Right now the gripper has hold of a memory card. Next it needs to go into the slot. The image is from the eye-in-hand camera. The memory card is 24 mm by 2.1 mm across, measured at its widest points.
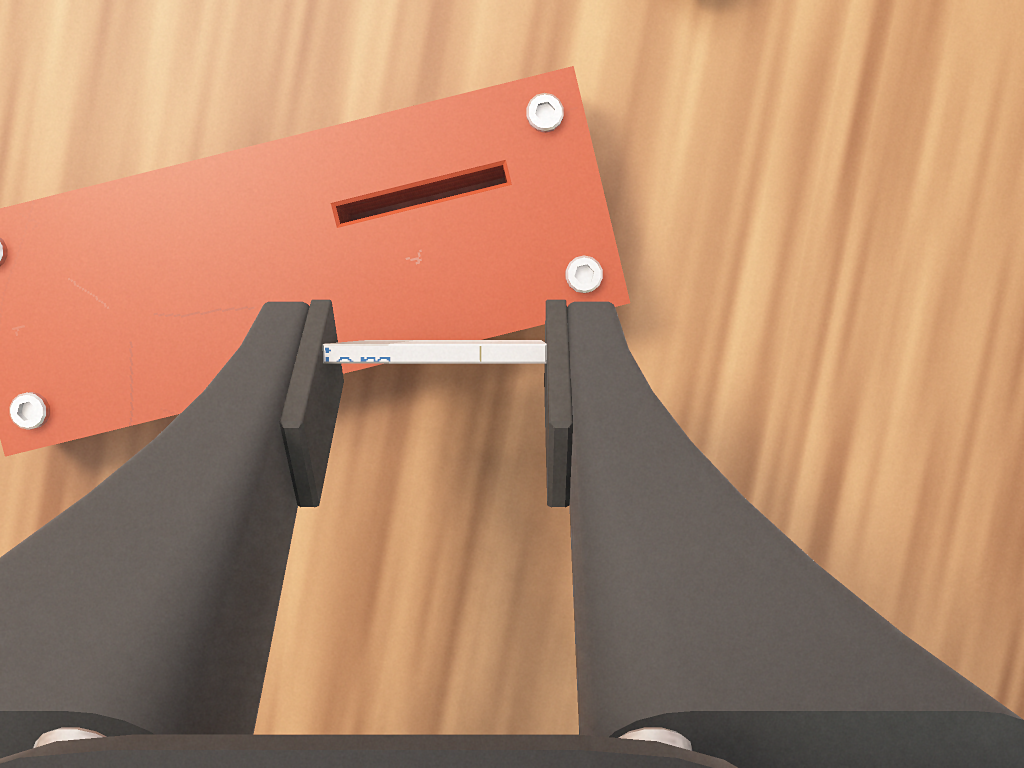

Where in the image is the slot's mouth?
[421, 193]
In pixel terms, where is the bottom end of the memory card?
[454, 347]
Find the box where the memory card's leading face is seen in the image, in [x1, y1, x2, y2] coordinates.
[367, 339, 540, 355]
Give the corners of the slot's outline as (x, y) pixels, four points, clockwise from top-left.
[335, 205], [503, 164], [507, 182], [339, 223]
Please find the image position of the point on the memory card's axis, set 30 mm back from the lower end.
[436, 353]
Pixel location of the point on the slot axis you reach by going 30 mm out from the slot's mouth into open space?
[394, 159]
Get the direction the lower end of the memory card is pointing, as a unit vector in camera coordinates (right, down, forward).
[0.00, -0.05, 1.00]
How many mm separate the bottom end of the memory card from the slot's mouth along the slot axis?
Hard to tell when looking along the axis: roughly 0 to 7 mm. A side view would settle it.
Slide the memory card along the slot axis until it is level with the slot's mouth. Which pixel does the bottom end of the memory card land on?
[456, 346]
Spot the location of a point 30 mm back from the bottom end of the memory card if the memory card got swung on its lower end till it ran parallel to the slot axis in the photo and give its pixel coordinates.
[435, 353]
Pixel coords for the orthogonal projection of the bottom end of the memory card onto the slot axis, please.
[418, 190]
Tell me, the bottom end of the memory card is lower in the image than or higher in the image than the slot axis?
Lower
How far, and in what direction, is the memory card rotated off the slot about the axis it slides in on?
14 degrees clockwise
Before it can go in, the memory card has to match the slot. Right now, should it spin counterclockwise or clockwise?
counterclockwise
